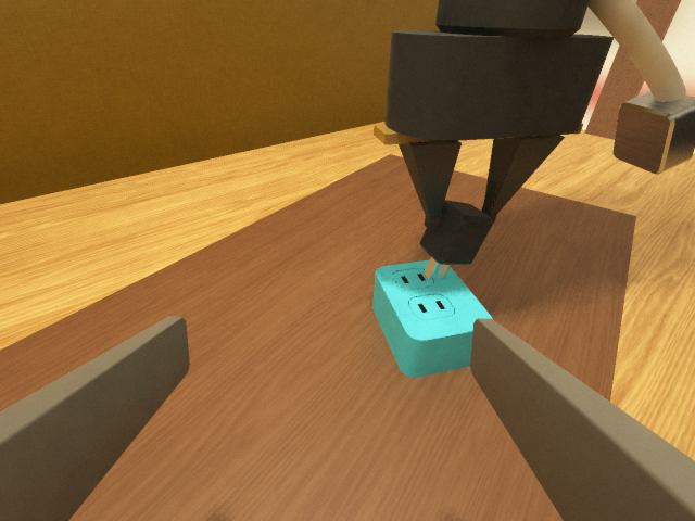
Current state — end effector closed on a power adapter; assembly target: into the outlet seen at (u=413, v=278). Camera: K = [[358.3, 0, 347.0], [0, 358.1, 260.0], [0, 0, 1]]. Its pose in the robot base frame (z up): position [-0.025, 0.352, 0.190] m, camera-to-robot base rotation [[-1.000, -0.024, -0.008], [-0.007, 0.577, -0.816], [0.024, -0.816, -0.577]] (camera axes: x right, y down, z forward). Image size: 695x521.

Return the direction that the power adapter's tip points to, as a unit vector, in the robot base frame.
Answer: [0.27, 0.11, -0.96]
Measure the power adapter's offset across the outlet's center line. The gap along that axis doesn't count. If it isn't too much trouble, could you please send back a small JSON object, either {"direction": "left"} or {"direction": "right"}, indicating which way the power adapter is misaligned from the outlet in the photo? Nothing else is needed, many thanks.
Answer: {"direction": "right"}
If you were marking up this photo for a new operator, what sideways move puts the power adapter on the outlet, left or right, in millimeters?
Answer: Left, 13.5 mm
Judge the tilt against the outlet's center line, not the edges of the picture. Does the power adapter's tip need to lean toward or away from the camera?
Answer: It needs to lean away from the camera.
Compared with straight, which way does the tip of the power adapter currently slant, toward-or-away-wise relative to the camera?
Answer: Toward the camera
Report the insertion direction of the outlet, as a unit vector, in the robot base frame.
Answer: [0.00, 0.00, -1.00]
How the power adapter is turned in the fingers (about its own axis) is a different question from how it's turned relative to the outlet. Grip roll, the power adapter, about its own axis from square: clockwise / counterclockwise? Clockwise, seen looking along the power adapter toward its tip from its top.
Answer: Counterclockwise
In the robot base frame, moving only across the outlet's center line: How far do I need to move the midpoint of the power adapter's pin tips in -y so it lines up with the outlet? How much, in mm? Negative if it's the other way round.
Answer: 4.0
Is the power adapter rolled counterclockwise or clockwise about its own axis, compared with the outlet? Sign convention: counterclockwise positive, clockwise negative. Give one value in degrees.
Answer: 10
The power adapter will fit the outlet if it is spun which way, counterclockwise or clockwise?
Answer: clockwise
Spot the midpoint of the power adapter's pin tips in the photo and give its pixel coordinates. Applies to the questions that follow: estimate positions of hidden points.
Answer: [433, 277]
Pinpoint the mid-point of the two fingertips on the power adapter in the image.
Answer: [459, 224]
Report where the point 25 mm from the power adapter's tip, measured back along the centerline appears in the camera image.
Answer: [448, 246]
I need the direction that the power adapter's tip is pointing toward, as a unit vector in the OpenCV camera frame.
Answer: [-0.30, 0.84, 0.46]
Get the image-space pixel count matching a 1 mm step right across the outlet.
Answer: 1.4
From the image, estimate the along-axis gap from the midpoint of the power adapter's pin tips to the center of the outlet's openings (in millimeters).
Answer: 4.5
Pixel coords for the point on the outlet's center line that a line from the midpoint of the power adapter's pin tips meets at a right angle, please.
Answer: [414, 273]
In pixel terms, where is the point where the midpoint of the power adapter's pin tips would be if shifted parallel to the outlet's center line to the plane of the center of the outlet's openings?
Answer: [432, 282]
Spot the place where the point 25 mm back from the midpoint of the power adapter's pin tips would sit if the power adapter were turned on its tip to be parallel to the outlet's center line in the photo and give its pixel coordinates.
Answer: [439, 247]
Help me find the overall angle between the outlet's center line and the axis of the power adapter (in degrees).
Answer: 17
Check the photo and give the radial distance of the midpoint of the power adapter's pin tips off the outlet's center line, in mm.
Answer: 13.5
